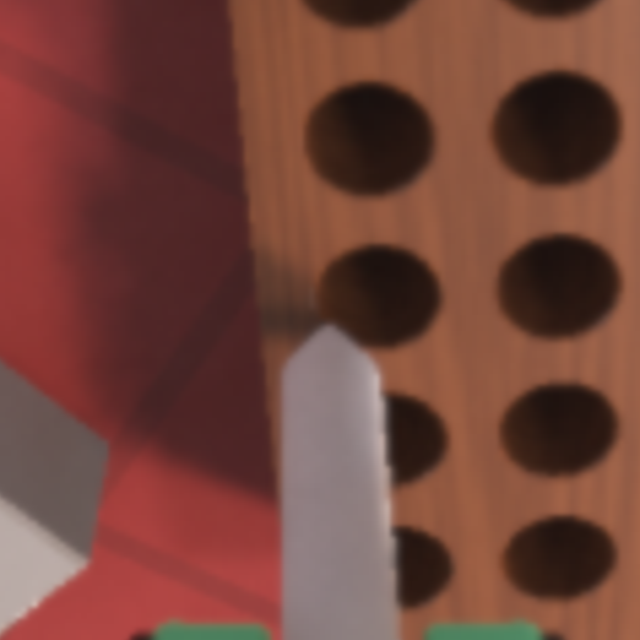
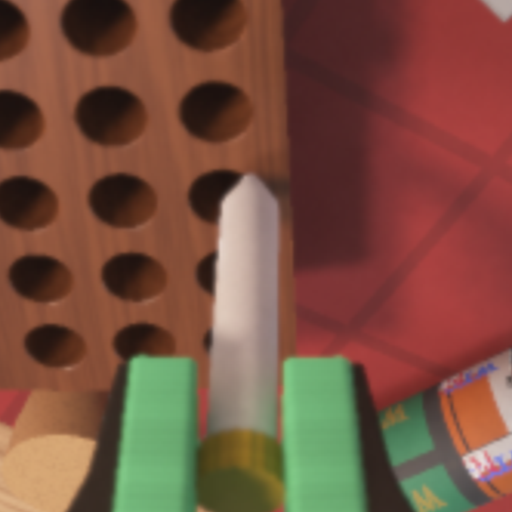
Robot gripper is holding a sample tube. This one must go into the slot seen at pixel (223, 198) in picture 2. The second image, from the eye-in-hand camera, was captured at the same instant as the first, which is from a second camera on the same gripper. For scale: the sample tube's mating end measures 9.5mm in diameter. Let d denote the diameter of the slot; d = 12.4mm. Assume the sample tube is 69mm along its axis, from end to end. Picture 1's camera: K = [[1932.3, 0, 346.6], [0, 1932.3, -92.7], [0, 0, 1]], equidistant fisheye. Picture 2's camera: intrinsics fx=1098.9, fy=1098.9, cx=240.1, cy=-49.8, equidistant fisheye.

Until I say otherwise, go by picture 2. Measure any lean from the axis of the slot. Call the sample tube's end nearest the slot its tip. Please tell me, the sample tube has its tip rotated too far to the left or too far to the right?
Too far to the right.
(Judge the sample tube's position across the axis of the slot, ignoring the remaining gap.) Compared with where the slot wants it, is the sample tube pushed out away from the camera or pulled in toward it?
Pulled in
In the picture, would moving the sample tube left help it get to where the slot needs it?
Yes
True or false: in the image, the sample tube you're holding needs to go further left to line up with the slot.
True
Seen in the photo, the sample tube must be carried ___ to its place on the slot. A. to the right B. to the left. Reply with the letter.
B
